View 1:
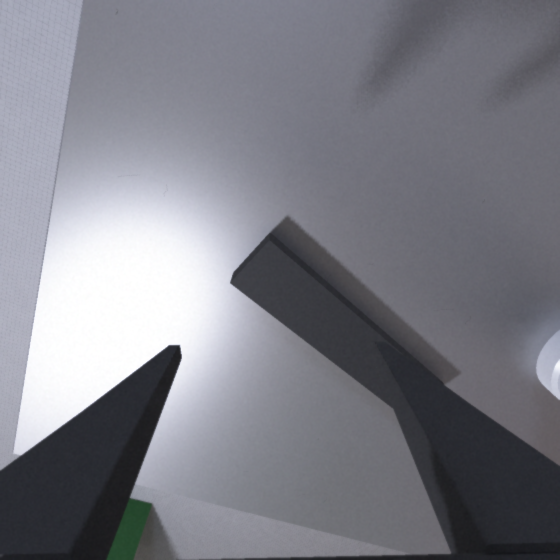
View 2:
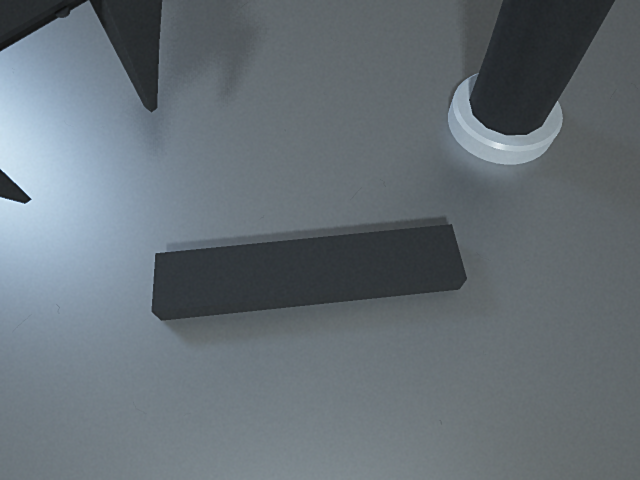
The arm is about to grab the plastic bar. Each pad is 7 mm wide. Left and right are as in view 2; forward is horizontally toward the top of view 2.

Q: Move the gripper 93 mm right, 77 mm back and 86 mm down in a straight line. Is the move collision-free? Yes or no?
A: Yes
